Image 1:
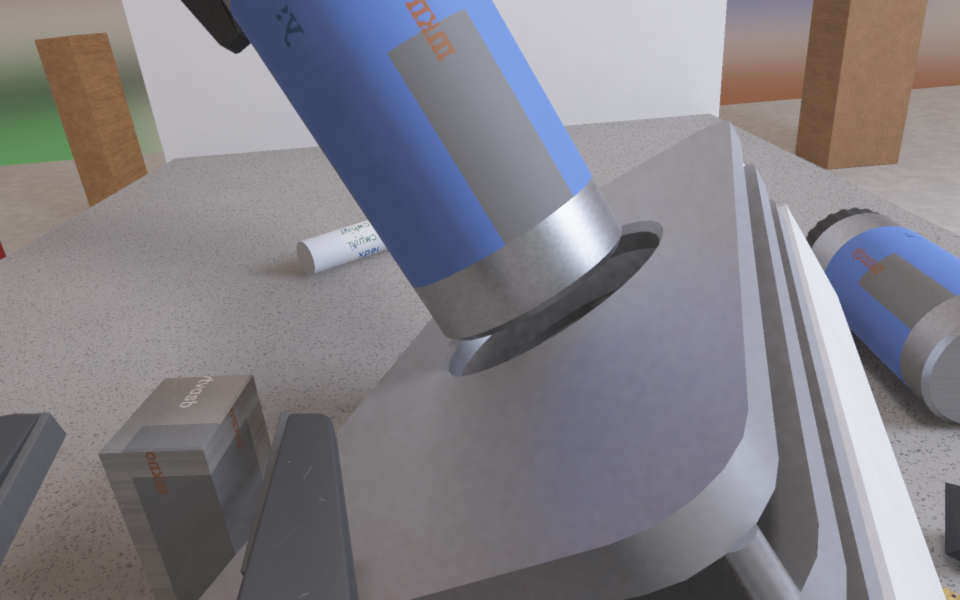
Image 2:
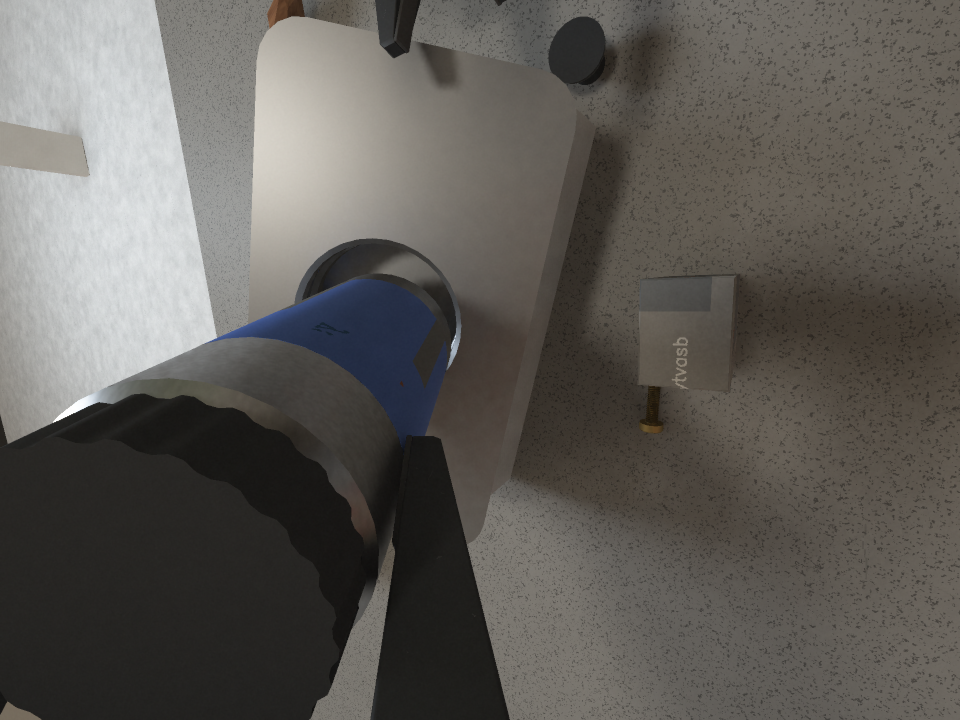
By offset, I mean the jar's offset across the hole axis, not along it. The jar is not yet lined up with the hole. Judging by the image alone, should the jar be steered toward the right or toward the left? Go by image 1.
Toward the right
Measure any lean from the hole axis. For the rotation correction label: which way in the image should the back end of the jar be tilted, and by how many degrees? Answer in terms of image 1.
Left, 2°
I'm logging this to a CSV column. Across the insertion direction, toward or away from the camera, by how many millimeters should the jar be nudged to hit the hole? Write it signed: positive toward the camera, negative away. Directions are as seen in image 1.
6.6
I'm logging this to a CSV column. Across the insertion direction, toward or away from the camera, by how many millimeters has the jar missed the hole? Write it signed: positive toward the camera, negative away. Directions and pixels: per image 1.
-6.6
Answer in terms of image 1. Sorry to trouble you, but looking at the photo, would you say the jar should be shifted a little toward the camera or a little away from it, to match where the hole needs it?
toward
